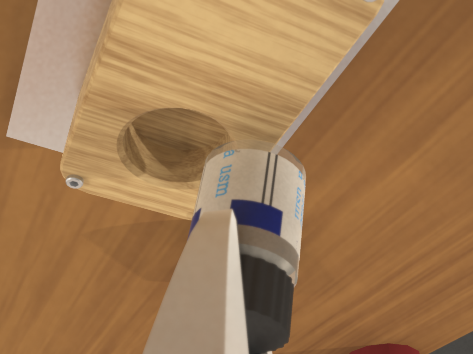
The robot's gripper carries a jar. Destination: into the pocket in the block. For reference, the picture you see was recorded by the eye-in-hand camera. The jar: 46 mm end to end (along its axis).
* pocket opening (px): (177, 151)
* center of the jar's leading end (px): (255, 167)
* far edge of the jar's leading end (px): (252, 192)
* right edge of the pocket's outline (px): (232, 153)
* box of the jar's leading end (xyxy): [213, 139, 298, 193]
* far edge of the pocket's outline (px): (179, 186)
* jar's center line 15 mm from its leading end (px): (248, 214)
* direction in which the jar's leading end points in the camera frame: [0.14, -0.78, 0.61]
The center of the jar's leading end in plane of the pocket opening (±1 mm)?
no
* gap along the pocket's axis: 8.7 mm
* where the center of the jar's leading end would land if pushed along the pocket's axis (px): (254, 144)
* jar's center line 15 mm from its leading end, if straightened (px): (256, 213)
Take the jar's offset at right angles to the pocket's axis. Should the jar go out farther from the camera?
Yes
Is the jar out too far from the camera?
No
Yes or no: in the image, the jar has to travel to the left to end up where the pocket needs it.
Yes
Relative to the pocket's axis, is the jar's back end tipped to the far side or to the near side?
far side
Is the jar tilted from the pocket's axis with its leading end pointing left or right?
right
